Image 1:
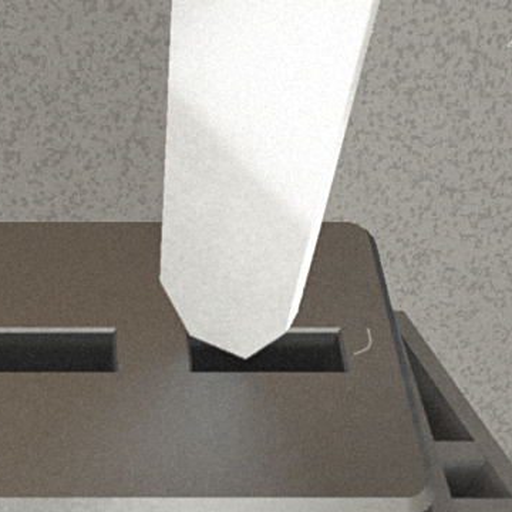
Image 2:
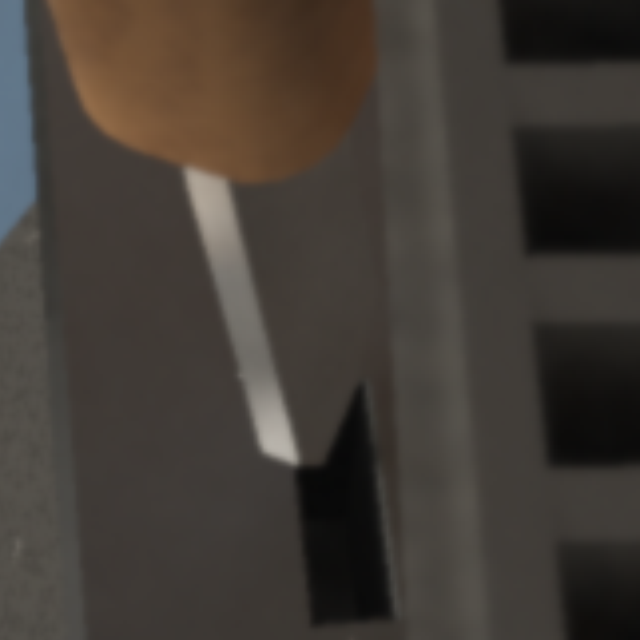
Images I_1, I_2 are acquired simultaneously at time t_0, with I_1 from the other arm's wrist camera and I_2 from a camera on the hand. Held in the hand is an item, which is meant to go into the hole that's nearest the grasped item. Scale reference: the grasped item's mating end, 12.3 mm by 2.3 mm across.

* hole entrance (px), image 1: [266, 350]
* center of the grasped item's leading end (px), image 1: [220, 342]
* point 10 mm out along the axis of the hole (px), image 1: [286, 281]
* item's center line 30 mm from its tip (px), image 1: [253, 121]
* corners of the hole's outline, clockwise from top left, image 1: [188, 330], [338, 330], [346, 370], [192, 370]
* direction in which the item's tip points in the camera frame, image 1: [0.07, 0.44, 0.89]
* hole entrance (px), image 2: [341, 499]
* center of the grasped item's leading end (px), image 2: [331, 419]
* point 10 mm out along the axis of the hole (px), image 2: [348, 448]
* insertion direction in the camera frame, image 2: [0.02, 0.54, 0.84]
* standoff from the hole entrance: 1.4 mm
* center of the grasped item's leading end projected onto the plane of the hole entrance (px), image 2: [330, 426]
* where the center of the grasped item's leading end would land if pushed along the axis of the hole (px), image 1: [218, 350]

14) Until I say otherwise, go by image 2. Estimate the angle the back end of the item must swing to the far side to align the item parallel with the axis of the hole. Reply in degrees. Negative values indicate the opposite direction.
-2

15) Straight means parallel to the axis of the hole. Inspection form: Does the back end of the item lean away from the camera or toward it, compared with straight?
The back end leans 2° away from the camera.

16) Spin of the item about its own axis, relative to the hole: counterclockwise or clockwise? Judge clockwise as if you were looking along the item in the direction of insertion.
clockwise

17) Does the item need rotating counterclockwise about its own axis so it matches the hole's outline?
yes

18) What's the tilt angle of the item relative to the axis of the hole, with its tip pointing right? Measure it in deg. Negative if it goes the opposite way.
8

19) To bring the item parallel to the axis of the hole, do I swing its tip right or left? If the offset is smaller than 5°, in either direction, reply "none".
left

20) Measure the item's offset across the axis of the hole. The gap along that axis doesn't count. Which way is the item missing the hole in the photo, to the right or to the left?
It's missing it to the left.

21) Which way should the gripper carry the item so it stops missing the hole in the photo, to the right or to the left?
It should carry it to the right.

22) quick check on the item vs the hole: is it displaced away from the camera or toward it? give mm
away from the camera, 4.6 mm

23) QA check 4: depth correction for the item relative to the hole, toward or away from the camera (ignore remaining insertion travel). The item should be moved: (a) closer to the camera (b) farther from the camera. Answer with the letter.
a

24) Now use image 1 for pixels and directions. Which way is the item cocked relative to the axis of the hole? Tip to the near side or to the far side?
far side

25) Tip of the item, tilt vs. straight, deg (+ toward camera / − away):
-8°

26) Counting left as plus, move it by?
-4.5 mm
